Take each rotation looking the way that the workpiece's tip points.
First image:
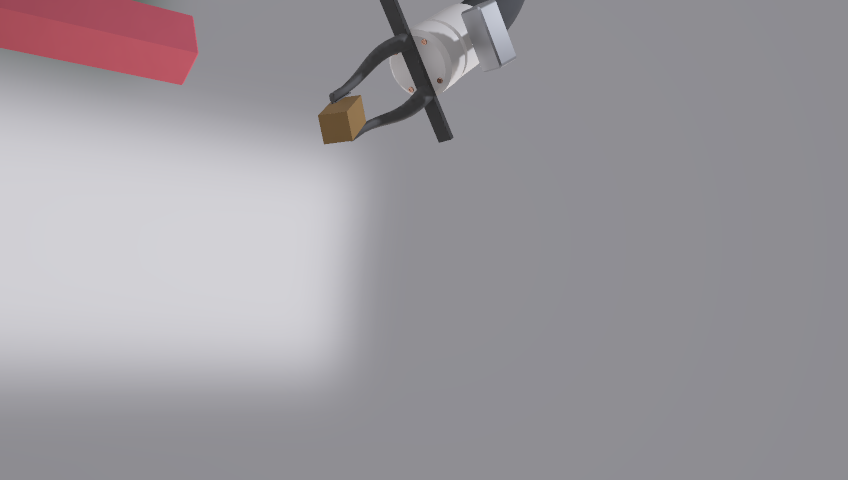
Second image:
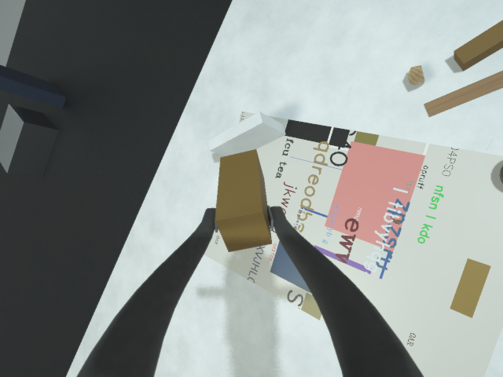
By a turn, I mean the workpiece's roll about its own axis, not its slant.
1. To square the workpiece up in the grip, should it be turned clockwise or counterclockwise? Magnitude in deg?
Clockwise, 13°
